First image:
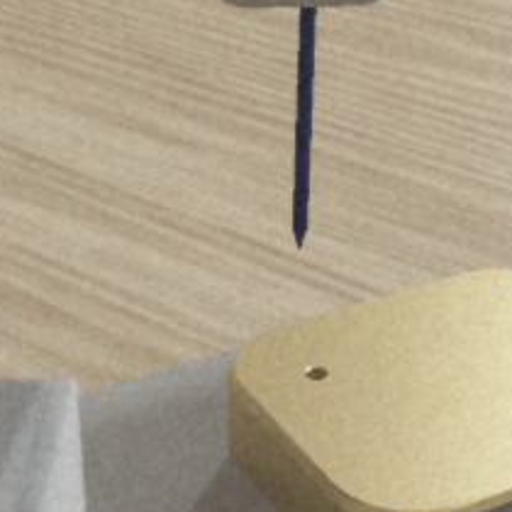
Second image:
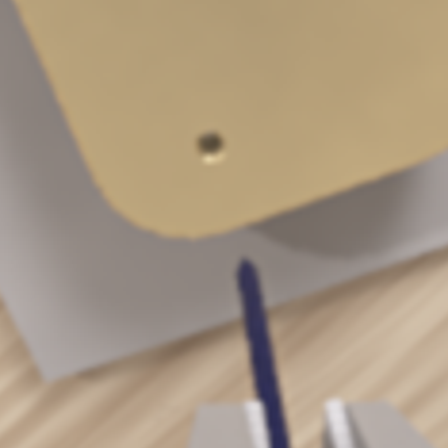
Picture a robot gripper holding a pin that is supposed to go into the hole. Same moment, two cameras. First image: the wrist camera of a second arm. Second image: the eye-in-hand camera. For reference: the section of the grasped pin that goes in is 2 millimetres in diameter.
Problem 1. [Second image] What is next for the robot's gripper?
Shift the pin 0.13 cm left and 0.32 cm towards the camera. Then slide it straight in.
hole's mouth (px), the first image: (316, 373)
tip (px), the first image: (299, 249)
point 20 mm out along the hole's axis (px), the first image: (319, 241)
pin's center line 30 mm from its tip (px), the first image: (307, 28)
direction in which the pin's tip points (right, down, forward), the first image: [-0.04, 0.92, 0.39]
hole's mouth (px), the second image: (210, 146)
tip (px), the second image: (244, 258)
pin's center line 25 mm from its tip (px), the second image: (271, 412)
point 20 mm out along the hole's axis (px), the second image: (224, 230)
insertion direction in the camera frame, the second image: [-0.01, -0.42, 0.91]
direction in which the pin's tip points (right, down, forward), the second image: [0.00, -0.41, 0.91]
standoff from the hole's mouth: 2.01 cm
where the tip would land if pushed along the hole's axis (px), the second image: (227, 171)
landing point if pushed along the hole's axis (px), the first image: (297, 382)
